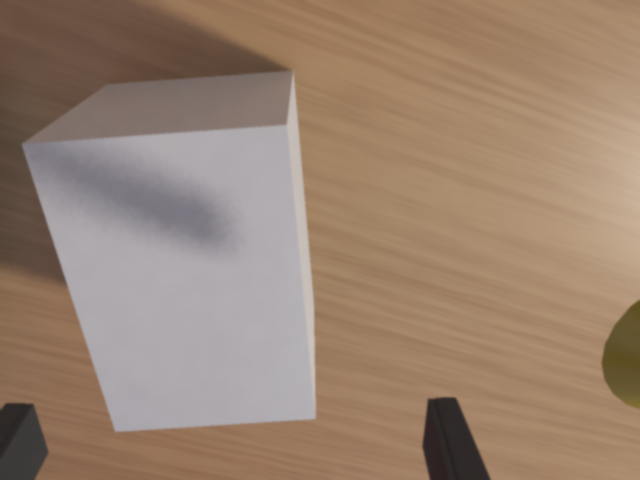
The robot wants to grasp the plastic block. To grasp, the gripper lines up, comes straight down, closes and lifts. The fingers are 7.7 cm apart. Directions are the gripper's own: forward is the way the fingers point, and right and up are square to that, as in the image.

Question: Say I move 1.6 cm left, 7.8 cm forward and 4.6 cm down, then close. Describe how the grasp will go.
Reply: It's held firmly, and lifts cleanly.

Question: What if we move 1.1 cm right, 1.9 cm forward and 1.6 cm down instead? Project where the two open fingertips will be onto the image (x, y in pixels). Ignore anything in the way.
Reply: (135, 414) and (448, 410)

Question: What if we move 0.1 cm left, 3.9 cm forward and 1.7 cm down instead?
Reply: (110, 365) and (390, 361)

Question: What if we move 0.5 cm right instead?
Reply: (65, 427) and (447, 422)
